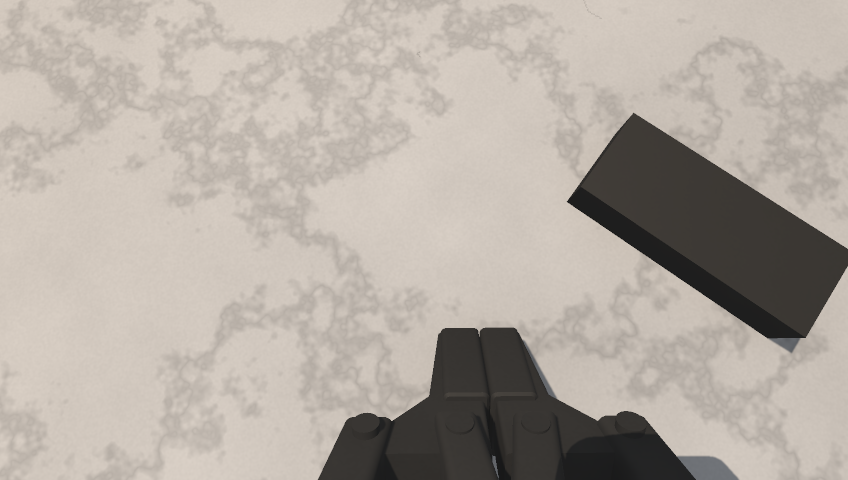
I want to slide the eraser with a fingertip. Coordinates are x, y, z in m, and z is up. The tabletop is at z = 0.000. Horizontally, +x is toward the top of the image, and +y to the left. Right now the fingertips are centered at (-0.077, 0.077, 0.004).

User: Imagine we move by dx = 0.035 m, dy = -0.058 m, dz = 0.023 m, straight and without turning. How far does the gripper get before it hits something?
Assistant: All the way

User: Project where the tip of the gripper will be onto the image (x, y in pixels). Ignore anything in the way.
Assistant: (788, 169)
